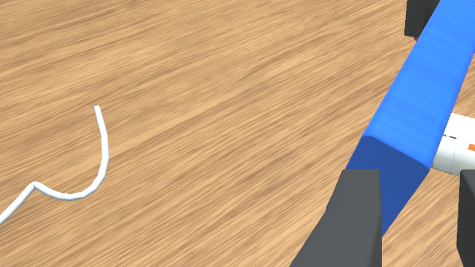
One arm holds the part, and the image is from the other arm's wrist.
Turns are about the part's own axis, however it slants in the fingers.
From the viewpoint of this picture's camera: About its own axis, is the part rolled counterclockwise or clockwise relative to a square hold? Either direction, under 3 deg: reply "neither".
Clockwise
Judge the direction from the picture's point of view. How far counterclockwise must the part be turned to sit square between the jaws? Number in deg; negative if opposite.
19
